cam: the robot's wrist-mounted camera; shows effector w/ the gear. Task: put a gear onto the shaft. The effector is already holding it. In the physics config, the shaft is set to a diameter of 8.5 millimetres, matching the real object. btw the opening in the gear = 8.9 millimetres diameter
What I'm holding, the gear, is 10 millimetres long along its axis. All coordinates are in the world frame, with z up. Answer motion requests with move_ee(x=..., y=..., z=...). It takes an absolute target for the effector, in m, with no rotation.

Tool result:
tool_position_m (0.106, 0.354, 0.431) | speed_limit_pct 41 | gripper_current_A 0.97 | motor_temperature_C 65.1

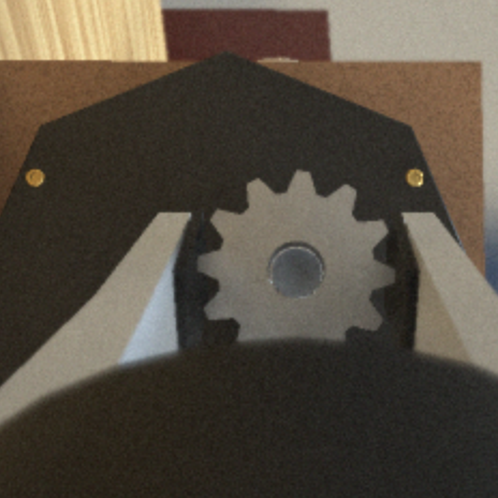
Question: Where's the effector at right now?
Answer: (0.106, 0.354, 0.431)
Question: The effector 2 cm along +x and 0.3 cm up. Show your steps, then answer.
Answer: Now at (0.106, 0.354, 0.431)
Move by (0.020, 0.000, 0.003)
x: 0.106 + 0.020 = 0.126
y: 0.354 + 0.000 = 0.354
z: 0.431 + 0.003 = 0.434
=> move_ee(x=0.126, y=0.354, z=0.434)
